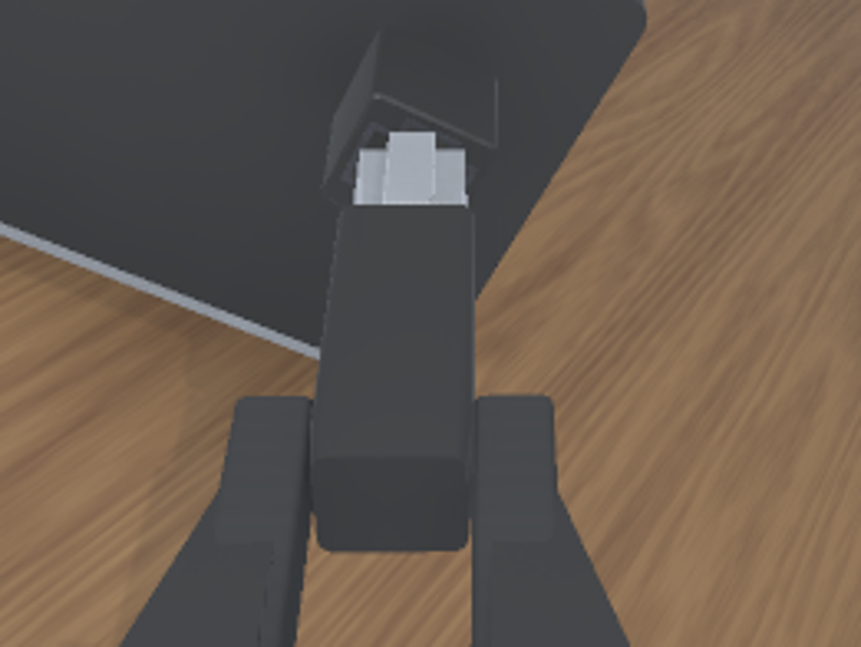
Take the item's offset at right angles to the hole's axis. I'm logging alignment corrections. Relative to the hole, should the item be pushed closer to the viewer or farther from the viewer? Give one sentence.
It should be pushed farther from the viewer.
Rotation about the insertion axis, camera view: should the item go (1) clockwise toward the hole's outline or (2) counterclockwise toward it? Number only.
1
